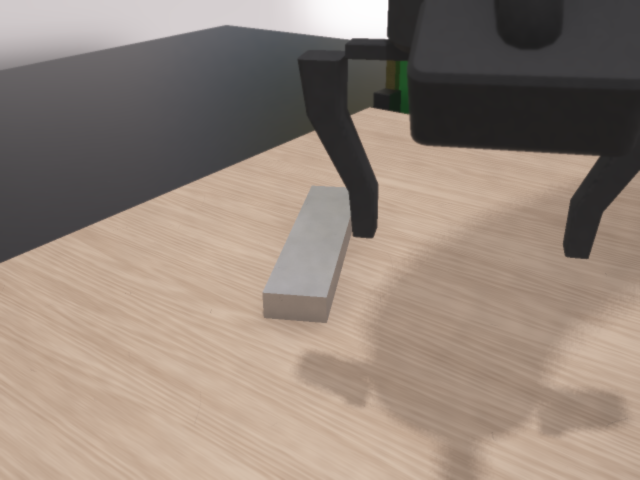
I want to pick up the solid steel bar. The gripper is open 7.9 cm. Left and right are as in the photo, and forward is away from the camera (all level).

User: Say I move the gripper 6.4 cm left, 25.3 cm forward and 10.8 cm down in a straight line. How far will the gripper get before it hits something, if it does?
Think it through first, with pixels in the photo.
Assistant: Path of the gripper's tip: (466, 240) to (319, 219)
Height above the table: 11.9 cm to 1.1 cm
Nothing is in the way.
Answer: All the way
